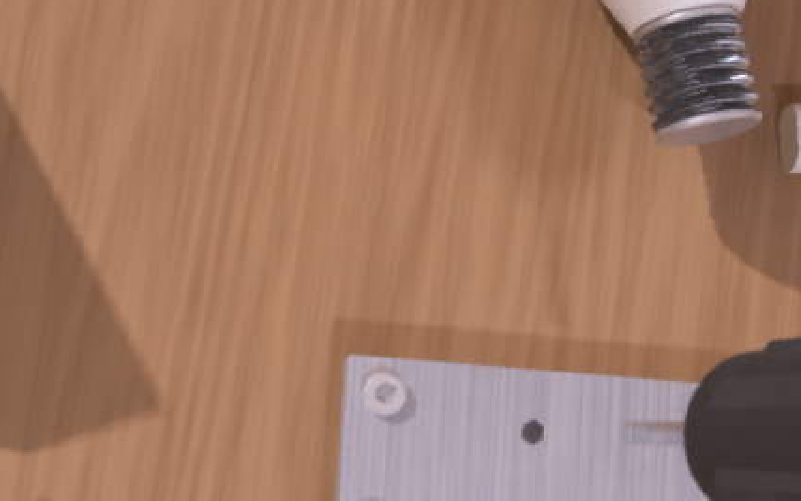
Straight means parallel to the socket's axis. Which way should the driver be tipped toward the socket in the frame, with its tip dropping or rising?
dropping
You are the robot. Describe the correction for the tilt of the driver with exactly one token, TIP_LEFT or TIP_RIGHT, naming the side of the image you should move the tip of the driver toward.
TIP_RIGHT
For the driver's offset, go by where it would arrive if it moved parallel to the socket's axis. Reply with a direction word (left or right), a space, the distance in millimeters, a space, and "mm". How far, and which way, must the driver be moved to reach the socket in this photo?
left 10 mm
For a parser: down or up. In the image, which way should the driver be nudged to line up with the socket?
up
